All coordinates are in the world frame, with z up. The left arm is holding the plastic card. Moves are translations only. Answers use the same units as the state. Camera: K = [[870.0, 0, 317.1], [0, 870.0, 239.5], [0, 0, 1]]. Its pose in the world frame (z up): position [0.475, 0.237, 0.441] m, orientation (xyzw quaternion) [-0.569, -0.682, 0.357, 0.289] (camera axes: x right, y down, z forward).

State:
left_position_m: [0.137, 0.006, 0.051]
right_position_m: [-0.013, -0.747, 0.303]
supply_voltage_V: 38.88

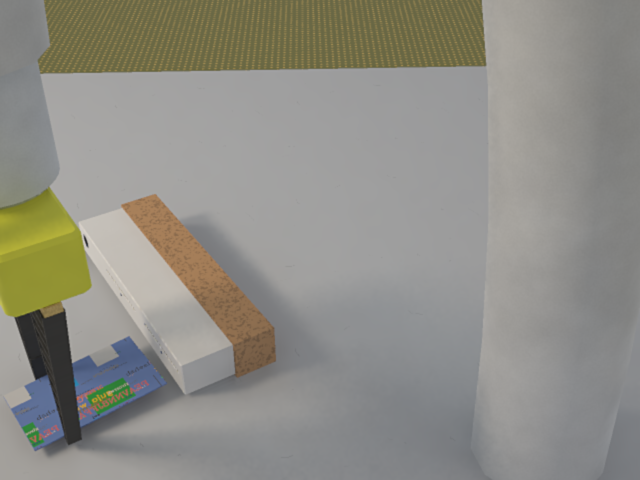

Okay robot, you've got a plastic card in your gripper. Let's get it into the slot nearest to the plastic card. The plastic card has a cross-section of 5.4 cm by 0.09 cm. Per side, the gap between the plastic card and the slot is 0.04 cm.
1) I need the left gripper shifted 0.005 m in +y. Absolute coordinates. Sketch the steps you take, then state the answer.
Now at [0.137, 0.006, 0.051]
Move by [0.000, 0.005, 0.000]
x: 0.137 + 0.000 = 0.137
y: 0.006 + 0.005 = 0.011
z: 0.051 + 0.000 = 0.051
So: [0.137, 0.011, 0.051]
